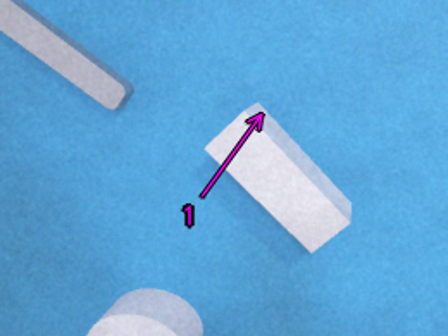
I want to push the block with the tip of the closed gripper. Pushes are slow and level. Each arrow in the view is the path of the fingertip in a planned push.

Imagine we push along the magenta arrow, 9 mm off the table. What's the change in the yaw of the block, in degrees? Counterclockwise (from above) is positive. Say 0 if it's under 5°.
-42
